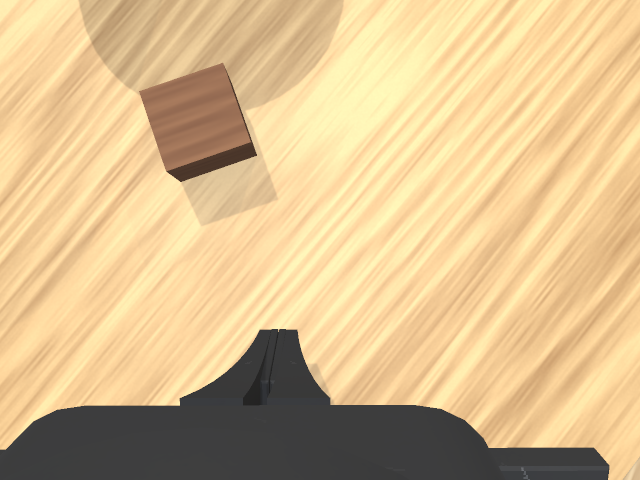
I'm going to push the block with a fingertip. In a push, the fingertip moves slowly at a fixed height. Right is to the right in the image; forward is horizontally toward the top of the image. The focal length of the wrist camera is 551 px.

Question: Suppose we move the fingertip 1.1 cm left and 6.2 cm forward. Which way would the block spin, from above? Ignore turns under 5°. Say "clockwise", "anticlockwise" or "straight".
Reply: anticlockwise

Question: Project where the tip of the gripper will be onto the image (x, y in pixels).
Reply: [239, 131]

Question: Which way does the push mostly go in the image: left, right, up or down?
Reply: up

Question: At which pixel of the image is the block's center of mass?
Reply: [200, 125]

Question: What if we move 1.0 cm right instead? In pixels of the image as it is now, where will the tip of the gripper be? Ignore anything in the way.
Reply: [314, 356]
